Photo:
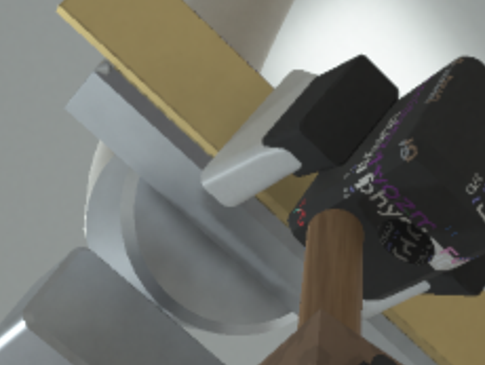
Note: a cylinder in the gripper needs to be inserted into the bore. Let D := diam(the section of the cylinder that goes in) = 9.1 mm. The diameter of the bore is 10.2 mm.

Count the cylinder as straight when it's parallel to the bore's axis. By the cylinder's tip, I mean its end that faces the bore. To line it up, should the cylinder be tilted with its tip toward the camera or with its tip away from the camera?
Tilt it 23° with its tip toward the camera.
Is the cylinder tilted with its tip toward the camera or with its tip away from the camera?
It's tilted 23° with its tip away from the camera.
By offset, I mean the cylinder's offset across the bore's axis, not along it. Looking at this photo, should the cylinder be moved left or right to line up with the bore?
It should be moved right.
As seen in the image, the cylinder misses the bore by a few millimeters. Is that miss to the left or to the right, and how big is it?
To the left, 11 mm
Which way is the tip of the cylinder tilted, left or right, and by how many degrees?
Left, 17 degrees
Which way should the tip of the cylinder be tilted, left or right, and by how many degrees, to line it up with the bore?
Right, 17 degrees
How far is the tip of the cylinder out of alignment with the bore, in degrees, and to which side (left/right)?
17 degrees, left
